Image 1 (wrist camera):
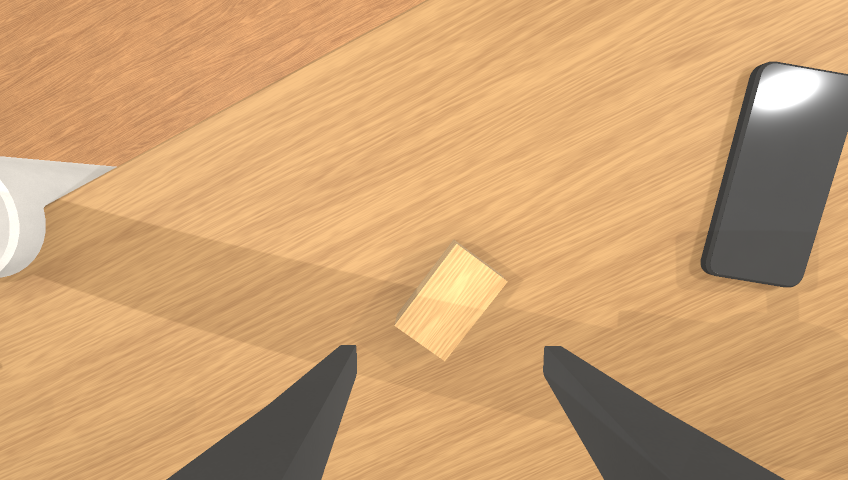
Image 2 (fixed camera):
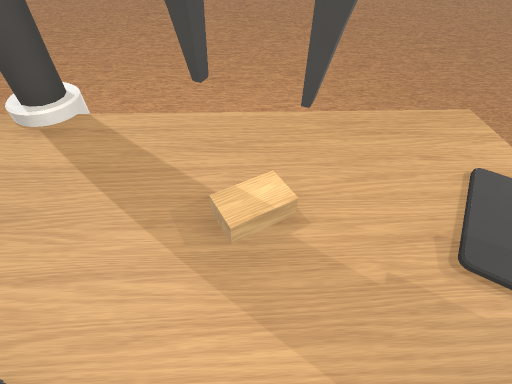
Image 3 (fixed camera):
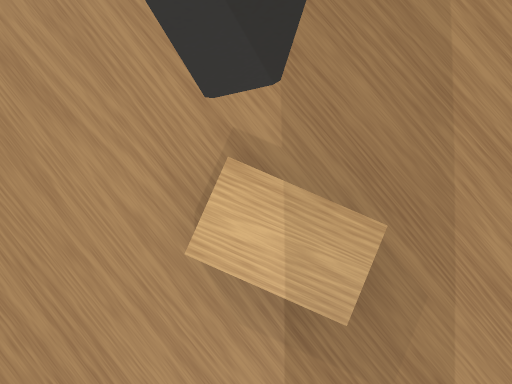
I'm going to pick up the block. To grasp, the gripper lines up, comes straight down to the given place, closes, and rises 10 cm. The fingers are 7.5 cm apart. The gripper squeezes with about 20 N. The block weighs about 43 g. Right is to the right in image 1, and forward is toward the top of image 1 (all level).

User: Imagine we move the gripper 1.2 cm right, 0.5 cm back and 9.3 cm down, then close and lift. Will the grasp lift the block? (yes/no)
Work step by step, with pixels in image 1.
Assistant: Open fingertips: (401, 302) and (514, 302)
Their height above the table: 2.9 cm
Way in: clear.
Between the pads: nothing. They close 0.5 cm short of it.
Answer: no
